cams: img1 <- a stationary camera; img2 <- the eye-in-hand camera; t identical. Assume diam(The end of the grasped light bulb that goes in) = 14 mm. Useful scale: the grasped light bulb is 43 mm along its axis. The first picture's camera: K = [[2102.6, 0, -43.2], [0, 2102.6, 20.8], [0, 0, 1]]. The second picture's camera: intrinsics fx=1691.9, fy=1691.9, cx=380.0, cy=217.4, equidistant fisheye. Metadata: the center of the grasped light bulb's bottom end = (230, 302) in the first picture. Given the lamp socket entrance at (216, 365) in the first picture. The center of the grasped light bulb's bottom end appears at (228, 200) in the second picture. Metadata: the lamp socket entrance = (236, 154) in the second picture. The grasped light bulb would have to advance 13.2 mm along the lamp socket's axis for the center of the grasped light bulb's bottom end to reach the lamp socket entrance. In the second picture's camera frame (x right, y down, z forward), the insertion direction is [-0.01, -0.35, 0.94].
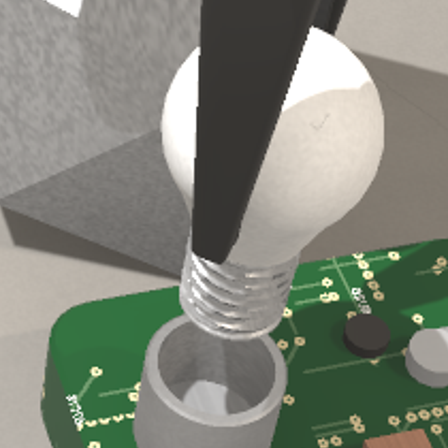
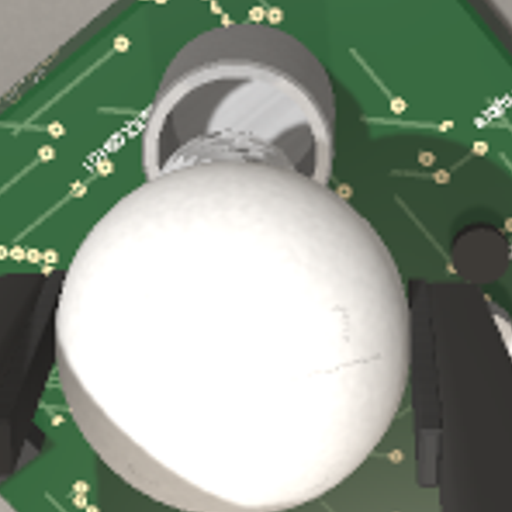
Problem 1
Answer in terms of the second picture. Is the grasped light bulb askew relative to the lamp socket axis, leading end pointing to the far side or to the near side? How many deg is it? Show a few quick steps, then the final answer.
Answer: Leading end at (228, 200)
30 mm back along its center line: (233, 338)
If it were straight, that would be at (200, 340)
The difference has a component of 7.8 px to the near side
At about 12.37 px/mm, that's 7.8 / 12.37 = 0.6 mm
Its back end leans asin(0.6 / 30) = 1° that way, so its leading end points to the far side
Answer: 1° to the far side

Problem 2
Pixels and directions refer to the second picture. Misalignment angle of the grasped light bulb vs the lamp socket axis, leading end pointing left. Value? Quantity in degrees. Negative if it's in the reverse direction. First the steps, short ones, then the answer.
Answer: Leading end at (228, 200)
30 mm back along its center line: (233, 338)
If it were straight, that would be at (200, 340)
The difference has a component of 32.2 px right
At about 13.65 px/mm, that's 32.2 / 13.65 = 2.4 mm
Its back end leans asin(2.4 / 30) = 5° that way, so its leading end points left
Answer: 5
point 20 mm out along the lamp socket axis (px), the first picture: (238, 269)
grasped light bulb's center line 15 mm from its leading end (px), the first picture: (250, 219)
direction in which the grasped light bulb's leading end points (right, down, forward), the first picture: [-0.08, 0.76, 0.64]
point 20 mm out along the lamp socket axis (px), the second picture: (221, 227)
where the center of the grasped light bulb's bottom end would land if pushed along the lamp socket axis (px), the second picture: (238, 154)
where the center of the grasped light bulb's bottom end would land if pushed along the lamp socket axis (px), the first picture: (216, 364)
